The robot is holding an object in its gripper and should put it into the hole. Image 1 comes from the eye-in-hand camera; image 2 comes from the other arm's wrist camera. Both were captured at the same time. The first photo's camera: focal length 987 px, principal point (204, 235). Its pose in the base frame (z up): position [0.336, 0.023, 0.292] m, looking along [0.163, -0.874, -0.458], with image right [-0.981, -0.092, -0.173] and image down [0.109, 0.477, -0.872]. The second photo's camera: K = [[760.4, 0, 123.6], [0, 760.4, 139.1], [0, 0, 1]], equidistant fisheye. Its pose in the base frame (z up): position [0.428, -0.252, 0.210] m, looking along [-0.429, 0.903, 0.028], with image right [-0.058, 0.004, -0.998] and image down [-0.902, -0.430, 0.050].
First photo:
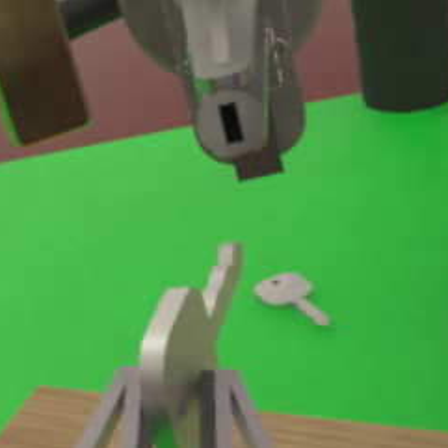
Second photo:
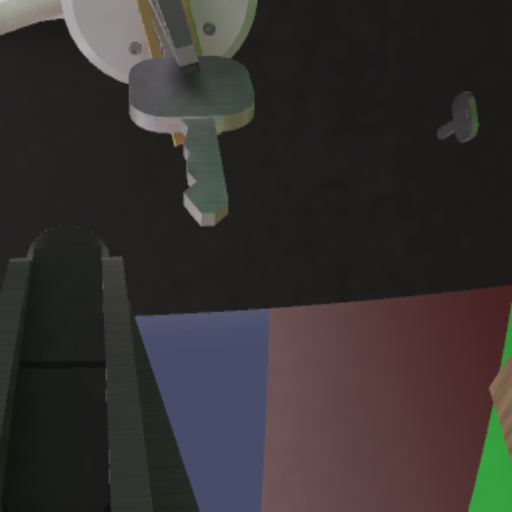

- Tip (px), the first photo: (235, 246)
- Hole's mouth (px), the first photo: (231, 123)
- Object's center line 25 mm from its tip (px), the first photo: (207, 318)
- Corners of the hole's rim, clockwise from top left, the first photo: (217, 105), (235, 101), (244, 141), (226, 144)
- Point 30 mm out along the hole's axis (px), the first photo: (235, 181)
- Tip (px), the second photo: (207, 219)
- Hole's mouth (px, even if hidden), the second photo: (68, 263)
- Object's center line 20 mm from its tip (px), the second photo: (198, 151)
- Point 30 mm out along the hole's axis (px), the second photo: (72, 189)
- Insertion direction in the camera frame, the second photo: [0.04, 0.33, -0.94]
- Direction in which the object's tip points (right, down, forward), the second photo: [0.00, 0.55, -0.84]
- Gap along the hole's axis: 6.0 mm
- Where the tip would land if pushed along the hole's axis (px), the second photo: (213, 236)
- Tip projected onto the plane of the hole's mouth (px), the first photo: (234, 233)

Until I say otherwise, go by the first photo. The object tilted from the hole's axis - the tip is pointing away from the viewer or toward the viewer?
Toward

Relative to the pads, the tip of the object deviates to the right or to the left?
Right

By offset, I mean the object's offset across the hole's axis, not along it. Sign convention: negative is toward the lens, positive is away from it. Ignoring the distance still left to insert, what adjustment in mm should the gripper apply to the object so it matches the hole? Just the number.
-23.3

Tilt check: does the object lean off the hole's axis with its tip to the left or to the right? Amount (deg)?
13° right

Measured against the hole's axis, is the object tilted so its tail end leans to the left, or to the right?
Left

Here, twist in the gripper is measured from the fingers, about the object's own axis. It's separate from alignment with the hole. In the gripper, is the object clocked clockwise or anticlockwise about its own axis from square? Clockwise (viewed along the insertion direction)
Anticlockwise

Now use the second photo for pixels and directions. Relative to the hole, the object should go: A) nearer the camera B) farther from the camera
B

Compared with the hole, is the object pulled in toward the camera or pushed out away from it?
Pulled in

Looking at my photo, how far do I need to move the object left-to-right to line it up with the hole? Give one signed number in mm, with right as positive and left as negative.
-23.3 mm
